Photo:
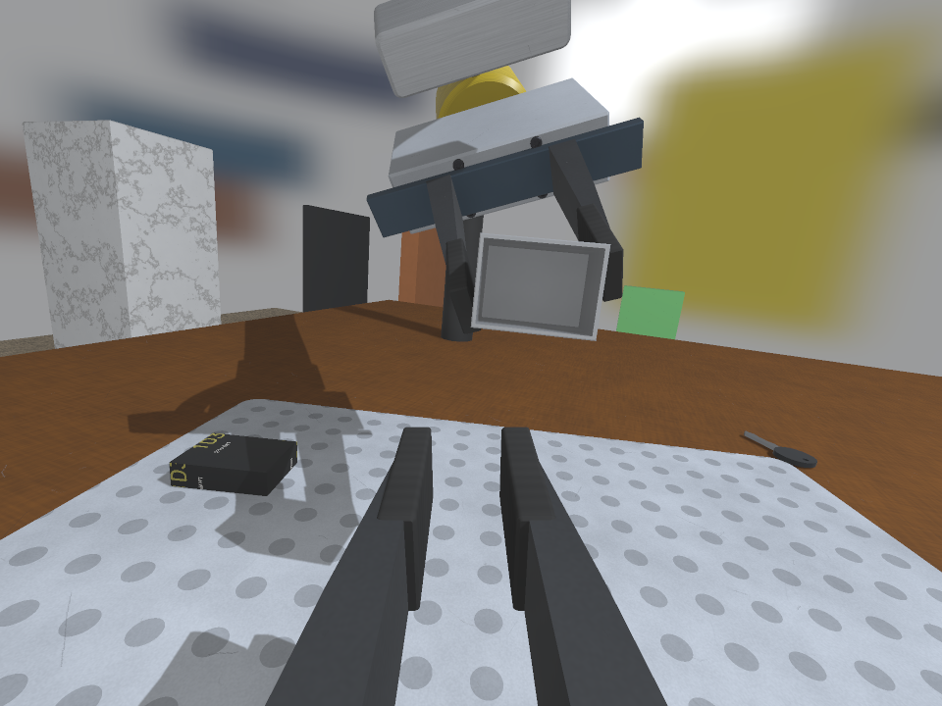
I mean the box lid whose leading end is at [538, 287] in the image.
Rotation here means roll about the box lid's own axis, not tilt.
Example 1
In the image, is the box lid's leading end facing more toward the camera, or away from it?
Toward
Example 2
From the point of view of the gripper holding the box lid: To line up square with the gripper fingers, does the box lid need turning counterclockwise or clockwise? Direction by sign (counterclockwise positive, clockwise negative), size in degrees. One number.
-19
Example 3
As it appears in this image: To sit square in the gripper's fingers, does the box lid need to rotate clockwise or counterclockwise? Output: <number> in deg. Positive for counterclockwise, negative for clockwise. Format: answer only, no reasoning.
19
